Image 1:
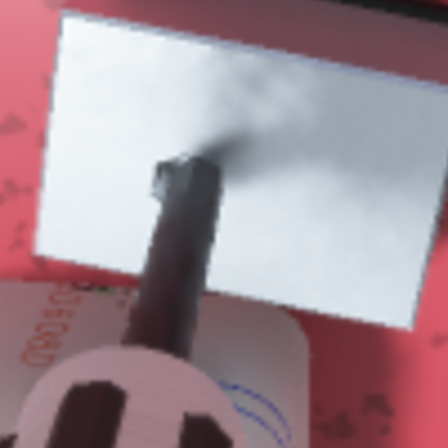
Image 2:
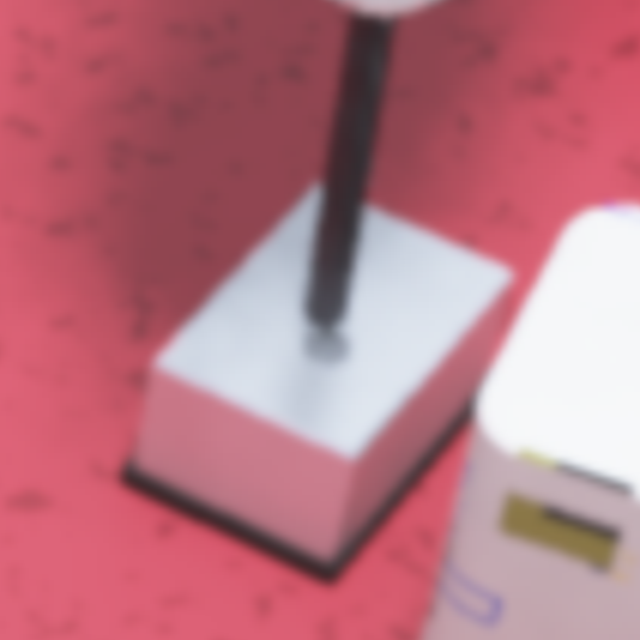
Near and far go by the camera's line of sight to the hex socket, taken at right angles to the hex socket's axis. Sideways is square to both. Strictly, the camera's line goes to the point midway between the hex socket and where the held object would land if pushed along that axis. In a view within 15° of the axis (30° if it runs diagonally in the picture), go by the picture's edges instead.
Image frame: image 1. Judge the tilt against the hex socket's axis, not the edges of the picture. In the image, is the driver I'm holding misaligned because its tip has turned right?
No
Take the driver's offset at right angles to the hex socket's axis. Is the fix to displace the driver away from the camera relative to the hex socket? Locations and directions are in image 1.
Yes
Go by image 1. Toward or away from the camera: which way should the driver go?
Away from the camera
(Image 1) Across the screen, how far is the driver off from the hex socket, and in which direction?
1.5 mm to the right
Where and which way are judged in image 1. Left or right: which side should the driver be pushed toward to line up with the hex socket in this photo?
left
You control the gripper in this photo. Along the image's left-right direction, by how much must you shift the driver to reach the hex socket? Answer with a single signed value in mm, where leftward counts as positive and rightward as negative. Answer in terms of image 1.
+1.5 mm
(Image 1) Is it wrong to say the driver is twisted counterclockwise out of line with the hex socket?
No
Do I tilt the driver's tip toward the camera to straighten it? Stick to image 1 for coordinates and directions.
Yes.
